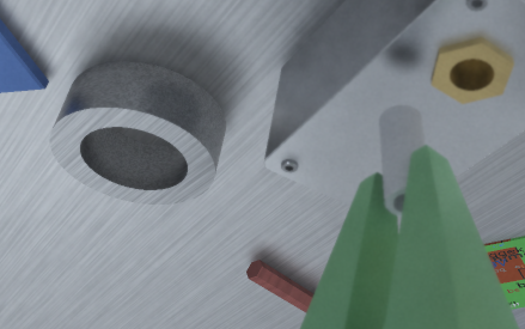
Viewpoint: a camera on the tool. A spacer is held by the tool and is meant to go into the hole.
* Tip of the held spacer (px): (400, 120)
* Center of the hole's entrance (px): (471, 75)
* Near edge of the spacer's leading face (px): (399, 105)
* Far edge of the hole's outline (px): (471, 90)
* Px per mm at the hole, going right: 4.9
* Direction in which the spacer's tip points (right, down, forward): [-0.10, -0.74, 0.67]
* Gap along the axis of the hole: 7.9 mm
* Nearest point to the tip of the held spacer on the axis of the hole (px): (473, 103)
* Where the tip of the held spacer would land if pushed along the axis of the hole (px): (401, 92)
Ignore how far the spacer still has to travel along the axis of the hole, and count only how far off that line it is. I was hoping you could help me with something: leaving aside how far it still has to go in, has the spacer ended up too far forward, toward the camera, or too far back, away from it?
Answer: back
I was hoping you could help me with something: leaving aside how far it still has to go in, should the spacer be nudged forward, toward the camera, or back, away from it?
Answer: forward
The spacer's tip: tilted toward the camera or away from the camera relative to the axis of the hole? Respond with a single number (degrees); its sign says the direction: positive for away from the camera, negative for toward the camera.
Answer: 4
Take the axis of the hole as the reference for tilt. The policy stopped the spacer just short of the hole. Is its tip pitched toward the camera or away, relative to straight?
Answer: Its tip is pitched away from the camera.
